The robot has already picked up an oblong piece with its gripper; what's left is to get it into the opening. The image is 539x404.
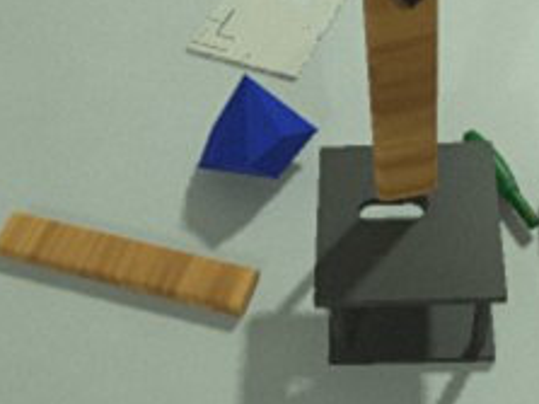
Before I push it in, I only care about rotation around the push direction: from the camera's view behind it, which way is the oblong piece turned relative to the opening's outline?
Counterclockwise
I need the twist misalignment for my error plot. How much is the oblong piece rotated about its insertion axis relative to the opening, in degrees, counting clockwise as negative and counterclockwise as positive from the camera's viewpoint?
13°
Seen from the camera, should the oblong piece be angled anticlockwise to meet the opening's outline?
No
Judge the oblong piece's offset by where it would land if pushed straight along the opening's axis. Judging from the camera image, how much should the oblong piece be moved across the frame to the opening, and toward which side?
5 mm toward the left
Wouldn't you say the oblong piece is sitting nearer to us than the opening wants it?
No
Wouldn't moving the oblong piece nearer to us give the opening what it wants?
Yes
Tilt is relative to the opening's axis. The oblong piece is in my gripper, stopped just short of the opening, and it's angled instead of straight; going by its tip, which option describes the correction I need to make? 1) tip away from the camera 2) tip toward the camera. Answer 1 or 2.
1
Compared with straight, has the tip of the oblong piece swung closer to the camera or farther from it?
closer
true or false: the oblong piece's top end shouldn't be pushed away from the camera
true
